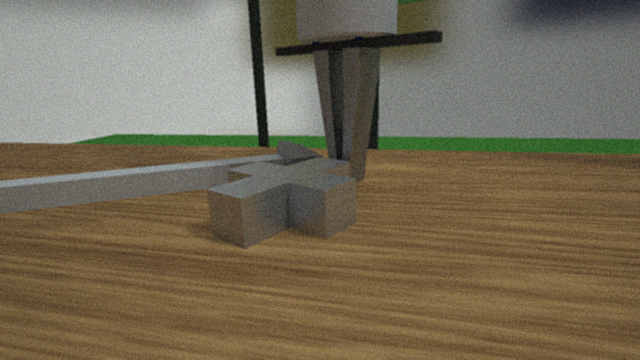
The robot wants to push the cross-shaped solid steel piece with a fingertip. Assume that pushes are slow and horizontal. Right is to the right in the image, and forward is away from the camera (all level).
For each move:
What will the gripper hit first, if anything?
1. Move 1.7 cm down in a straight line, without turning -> The table
